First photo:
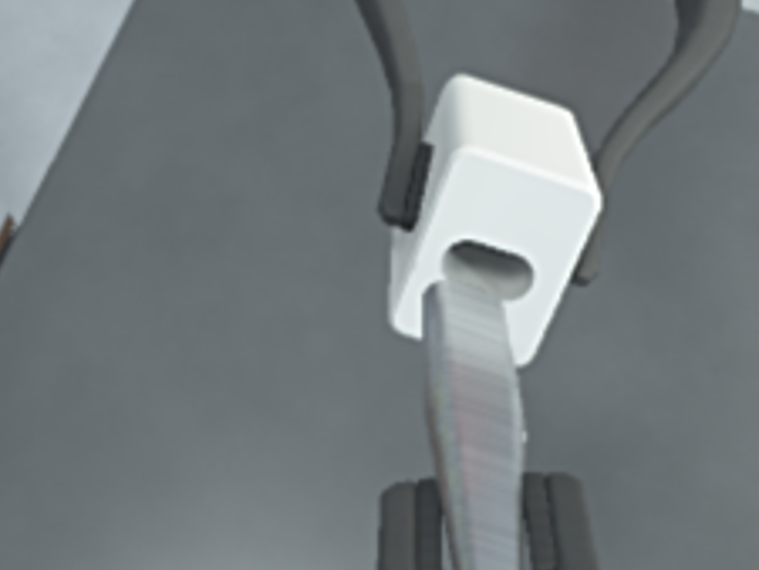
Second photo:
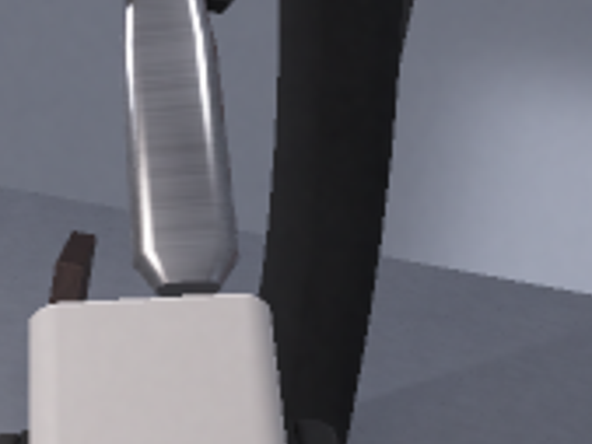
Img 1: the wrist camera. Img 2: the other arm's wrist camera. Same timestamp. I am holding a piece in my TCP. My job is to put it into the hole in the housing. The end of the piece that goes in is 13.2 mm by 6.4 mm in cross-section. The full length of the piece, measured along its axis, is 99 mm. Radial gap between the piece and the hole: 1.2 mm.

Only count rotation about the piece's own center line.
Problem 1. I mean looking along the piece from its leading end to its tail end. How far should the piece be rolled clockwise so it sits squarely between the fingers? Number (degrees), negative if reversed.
25

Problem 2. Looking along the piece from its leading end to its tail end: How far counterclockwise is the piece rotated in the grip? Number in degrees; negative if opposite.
25
